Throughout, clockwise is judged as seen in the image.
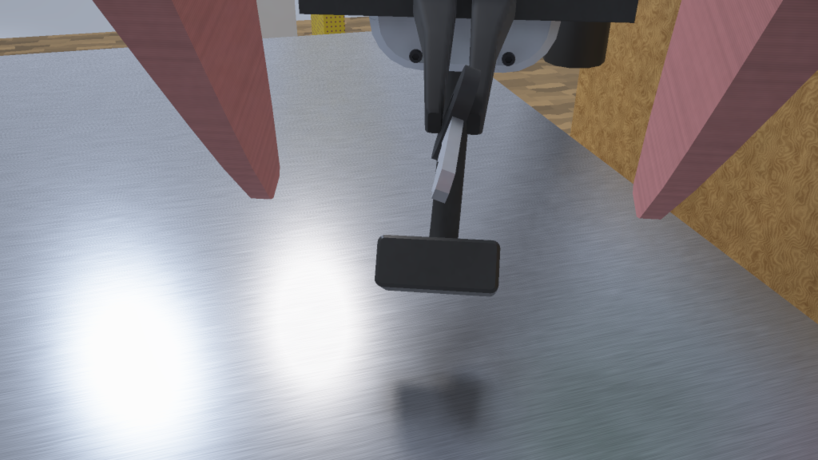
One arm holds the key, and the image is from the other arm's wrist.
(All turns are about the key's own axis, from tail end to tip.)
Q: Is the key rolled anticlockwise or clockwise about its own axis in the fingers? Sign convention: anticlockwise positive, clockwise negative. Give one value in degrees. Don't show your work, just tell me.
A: -18
